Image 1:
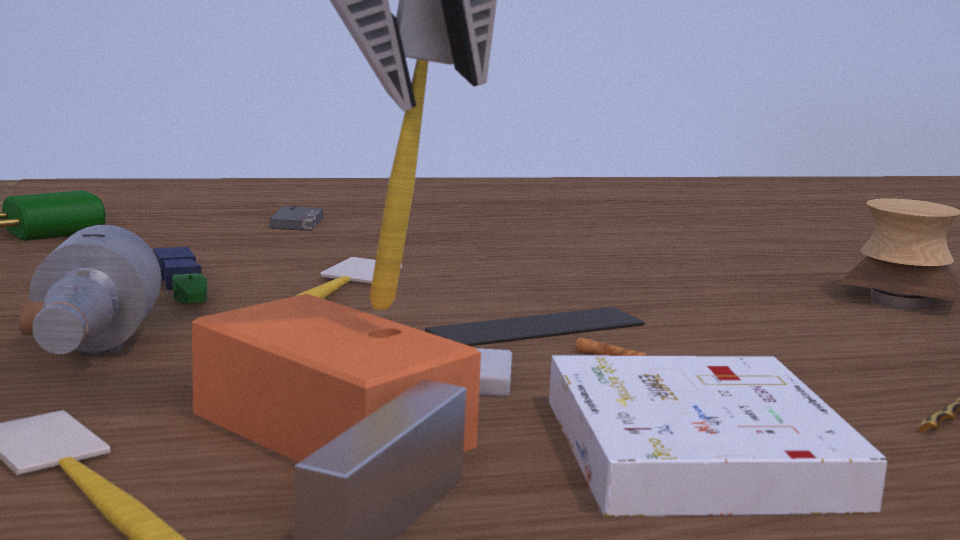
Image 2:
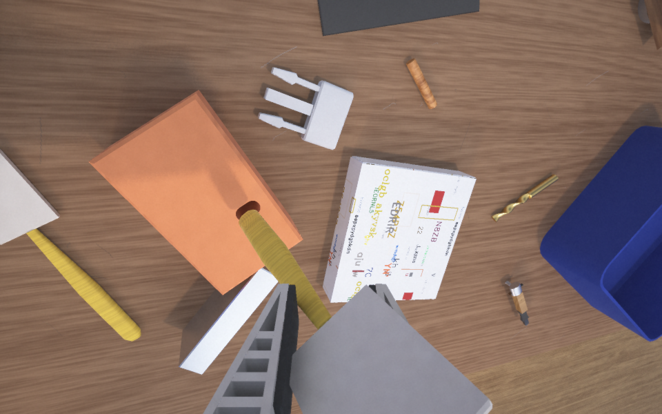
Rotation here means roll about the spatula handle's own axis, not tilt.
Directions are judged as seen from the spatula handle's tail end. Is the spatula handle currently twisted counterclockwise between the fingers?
yes
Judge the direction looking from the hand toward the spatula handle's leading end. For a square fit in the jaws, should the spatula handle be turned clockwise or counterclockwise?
clockwise
